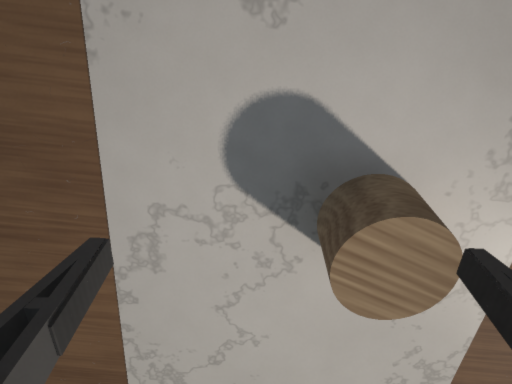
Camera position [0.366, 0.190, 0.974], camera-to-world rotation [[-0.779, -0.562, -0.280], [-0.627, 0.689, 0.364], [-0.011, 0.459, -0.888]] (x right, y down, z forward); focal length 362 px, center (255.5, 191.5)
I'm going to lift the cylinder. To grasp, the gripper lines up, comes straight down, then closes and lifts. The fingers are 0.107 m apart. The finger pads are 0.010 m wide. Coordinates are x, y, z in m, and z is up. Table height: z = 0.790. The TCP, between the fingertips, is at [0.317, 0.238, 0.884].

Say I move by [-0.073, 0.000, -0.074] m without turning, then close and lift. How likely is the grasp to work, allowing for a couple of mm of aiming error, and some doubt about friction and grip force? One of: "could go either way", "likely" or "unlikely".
likely

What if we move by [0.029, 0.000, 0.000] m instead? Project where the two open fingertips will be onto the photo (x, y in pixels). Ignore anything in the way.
[20, 199] and [397, 209]

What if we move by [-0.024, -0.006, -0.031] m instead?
[202, 225] and [472, 232]
